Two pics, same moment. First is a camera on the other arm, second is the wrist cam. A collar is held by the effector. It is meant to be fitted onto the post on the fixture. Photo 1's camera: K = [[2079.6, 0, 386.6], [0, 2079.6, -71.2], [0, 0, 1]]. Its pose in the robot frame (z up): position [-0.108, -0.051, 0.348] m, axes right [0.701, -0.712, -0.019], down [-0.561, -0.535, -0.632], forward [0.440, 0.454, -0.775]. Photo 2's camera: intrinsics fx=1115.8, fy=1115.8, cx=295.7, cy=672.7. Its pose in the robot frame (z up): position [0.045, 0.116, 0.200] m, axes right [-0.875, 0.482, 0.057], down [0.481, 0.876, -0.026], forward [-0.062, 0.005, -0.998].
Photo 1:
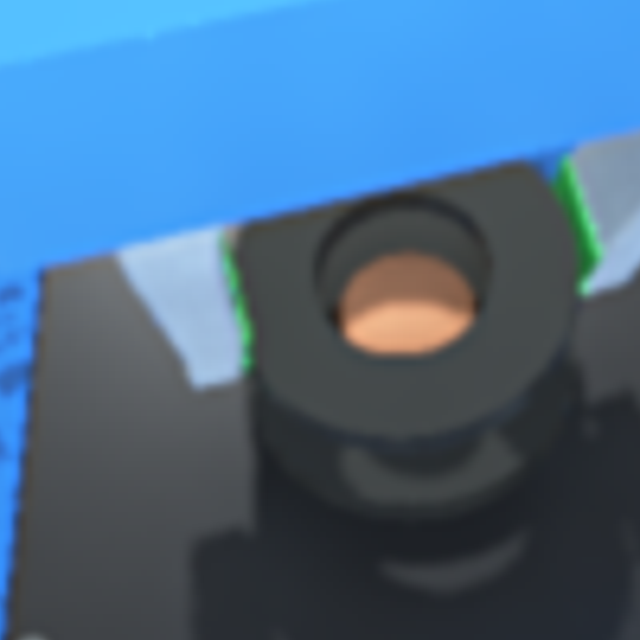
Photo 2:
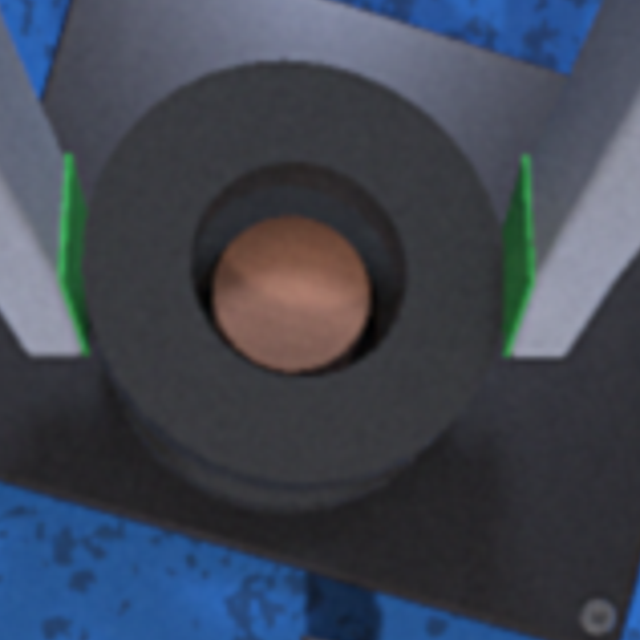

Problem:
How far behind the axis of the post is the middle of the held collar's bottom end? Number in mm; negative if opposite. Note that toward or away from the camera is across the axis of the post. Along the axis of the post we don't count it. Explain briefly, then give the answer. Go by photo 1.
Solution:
Photo 1: bottom at (405, 289), post at (408, 312)
Photo 2: bottom at (293, 288), post at (291, 293)
Let g be the gap along the axis, d the offset away from photo 1's camera, and s the offset to the right in photo 1
s ≈ -0.3 mm
In photo 1 it looks 3.7 mm out along the axis: 0.48 g + 0.88 d = 3.7
In photo 2 it looks 0.6 mm out along the axis: 0.35 g - 0.93 d + 0.12 s = 0.6
Solving: g = 5.3 mm, d = 1.3 mm
=> 1.3
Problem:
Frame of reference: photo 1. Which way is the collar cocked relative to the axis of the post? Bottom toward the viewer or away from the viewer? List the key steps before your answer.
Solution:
If it were straight, the collar would be seen about 29° from end-on
It's seen about 27° from end-on
Its top leans 29 - 27 = 2° toward the viewer, so its bottom points away from the viewer
=> Away
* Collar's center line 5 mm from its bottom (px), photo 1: (403, 275)
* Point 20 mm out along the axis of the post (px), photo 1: (406, 249)
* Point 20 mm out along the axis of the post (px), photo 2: (300, 234)
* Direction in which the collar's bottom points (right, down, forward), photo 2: [-0.13, 0.05, 0.99]
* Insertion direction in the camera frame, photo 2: [-0.06, 0.03, 1.00]
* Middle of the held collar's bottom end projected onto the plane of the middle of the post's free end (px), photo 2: (291, 302)
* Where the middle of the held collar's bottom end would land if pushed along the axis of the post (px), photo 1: (405, 305)
